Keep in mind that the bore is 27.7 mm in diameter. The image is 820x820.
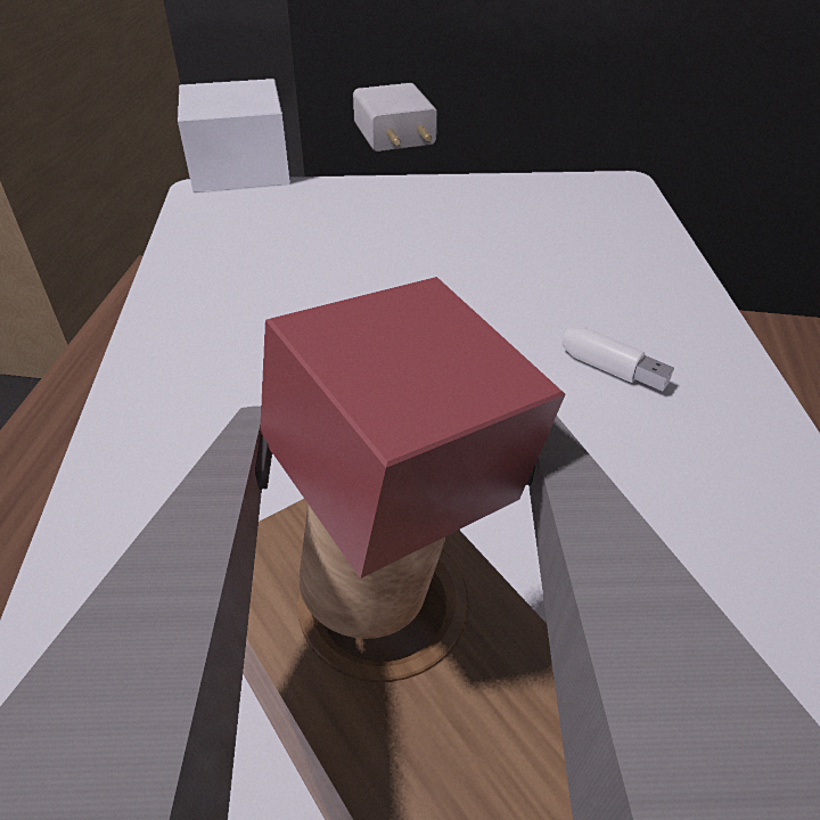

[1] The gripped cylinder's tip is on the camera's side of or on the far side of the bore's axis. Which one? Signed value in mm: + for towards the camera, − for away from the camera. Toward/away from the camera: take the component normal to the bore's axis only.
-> -1
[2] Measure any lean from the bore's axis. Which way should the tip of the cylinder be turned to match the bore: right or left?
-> Right
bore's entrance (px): [383, 597]
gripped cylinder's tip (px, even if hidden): [362, 584]
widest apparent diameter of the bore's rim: 127 px
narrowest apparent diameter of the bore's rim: 111 px
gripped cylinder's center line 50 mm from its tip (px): [400, 420]
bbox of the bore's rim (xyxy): [320, 544, 446, 656]
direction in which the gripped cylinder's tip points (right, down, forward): [-0.18, 0.72, 0.67]
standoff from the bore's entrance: 4 mm
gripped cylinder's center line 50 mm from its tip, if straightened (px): [350, 419]
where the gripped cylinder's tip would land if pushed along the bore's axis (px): [362, 594]
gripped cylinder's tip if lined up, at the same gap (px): [383, 587]
